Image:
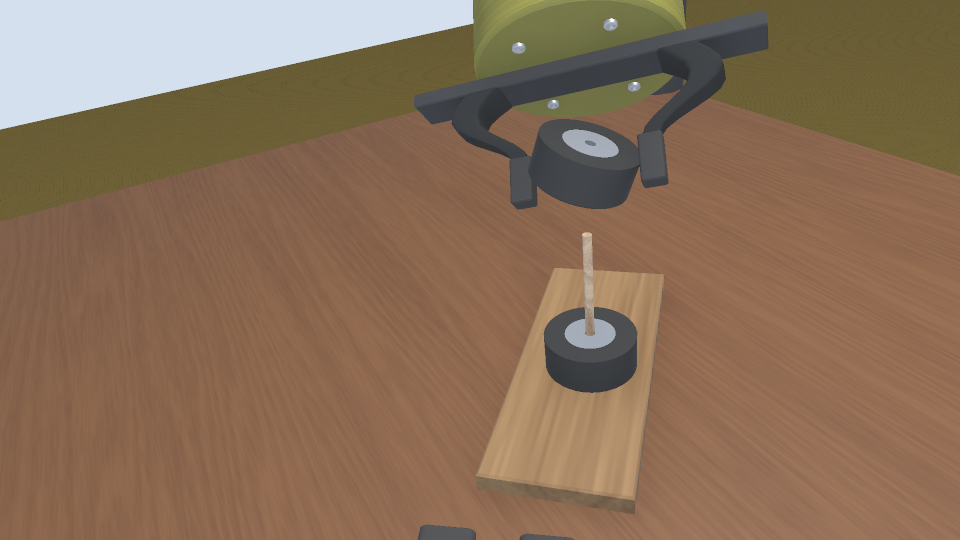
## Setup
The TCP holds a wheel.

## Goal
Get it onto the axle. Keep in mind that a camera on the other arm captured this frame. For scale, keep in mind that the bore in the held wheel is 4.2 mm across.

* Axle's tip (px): (587, 234)
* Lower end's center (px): (577, 182)
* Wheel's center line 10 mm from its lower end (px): (585, 158)
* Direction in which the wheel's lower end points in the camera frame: [-0.21, 0.79, 0.57]
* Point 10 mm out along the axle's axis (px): (586, 211)
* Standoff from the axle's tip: 19.7 mm
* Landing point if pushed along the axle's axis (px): (579, 228)
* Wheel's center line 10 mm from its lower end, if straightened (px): (576, 157)
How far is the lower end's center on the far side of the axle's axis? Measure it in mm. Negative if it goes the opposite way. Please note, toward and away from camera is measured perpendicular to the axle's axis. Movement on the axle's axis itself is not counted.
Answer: 4.8
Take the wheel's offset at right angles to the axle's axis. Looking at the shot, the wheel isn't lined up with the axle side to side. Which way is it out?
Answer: Left
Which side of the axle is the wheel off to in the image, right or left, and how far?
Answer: Left, 2.9 mm
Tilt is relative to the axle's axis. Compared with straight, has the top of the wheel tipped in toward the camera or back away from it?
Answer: It has tipped 2.7 degrees in toward the camera.
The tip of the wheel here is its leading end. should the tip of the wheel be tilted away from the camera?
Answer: no
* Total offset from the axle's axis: 5.6 mm
